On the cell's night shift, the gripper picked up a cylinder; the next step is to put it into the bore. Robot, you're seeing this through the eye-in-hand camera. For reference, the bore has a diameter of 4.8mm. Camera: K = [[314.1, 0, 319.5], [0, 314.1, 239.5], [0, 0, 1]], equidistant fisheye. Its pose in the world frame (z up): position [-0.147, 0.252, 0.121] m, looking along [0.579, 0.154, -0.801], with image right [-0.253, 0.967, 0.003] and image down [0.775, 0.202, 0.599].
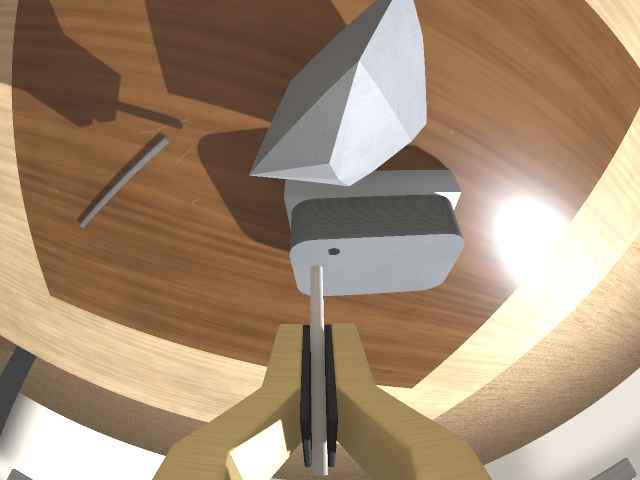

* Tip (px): [316, 268]
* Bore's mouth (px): [333, 251]
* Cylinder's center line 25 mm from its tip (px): [317, 341]
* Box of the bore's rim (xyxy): [327, 248, 340, 255]
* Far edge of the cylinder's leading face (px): [316, 271]
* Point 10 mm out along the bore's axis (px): [334, 275]
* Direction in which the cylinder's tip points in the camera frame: [-0.02, -0.81, 0.58]
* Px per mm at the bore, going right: 2.7
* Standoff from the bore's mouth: 11.3 mm
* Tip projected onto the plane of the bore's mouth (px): [315, 240]
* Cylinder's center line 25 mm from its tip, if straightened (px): [317, 341]
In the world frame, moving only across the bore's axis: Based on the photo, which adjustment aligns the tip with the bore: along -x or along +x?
+x
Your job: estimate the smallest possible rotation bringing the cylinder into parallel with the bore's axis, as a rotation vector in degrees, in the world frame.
[0, 0, 0]
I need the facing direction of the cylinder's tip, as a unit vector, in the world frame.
[-0.29, -0.09, -0.95]
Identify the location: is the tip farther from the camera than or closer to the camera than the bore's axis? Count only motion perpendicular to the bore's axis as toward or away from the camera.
Closer
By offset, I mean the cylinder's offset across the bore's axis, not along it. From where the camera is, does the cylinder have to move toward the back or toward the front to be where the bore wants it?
back
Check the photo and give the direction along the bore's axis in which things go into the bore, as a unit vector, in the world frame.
[-0.29, -0.09, -0.95]
